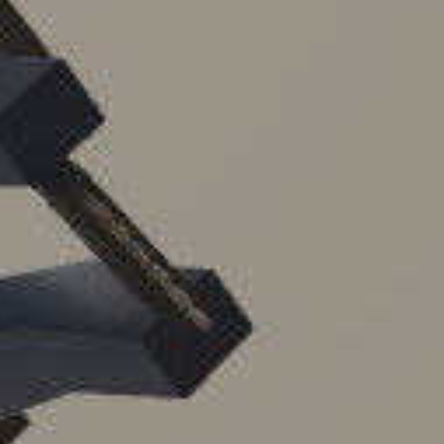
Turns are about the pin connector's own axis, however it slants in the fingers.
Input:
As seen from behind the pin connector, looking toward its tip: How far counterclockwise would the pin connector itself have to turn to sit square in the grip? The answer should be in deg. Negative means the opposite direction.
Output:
7
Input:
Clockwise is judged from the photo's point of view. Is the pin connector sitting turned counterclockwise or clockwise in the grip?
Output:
Counterclockwise
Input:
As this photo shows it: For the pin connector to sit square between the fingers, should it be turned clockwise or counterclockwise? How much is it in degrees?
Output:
Clockwise, 7°
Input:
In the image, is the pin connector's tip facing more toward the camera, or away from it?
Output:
Toward
